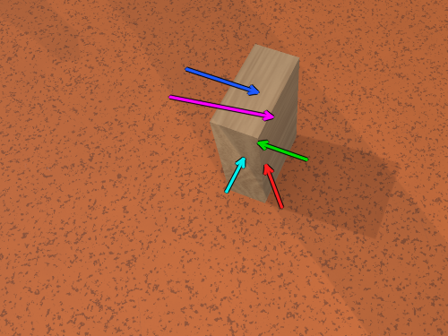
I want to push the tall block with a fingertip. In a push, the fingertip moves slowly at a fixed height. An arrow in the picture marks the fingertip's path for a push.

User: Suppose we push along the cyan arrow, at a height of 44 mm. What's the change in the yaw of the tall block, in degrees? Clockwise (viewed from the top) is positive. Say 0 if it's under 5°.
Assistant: 0
